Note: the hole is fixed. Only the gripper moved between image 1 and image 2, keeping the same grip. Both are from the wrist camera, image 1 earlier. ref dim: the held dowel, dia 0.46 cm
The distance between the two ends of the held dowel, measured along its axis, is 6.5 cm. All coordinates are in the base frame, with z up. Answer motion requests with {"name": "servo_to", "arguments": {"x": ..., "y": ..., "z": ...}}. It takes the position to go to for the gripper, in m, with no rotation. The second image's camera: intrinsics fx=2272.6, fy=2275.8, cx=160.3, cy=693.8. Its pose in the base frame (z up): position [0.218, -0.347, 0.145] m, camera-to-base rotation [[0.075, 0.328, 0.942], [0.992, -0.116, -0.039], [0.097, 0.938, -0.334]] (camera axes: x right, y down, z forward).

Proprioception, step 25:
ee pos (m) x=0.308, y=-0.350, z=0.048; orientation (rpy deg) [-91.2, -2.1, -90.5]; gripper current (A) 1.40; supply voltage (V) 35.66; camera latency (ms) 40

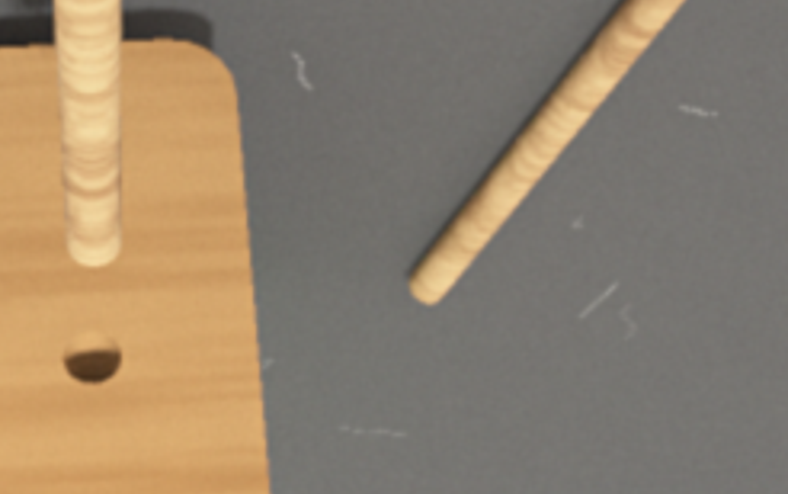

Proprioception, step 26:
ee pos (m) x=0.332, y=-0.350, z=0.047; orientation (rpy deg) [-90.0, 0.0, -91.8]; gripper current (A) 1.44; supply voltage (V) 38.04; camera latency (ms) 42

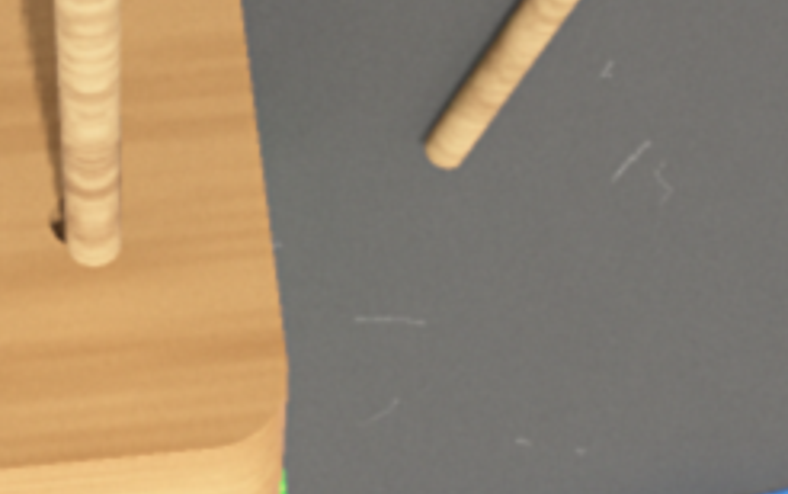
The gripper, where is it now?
x=0.332, y=-0.350, z=0.047
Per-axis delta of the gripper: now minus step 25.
x=0.024, y=0.000, z=-0.001
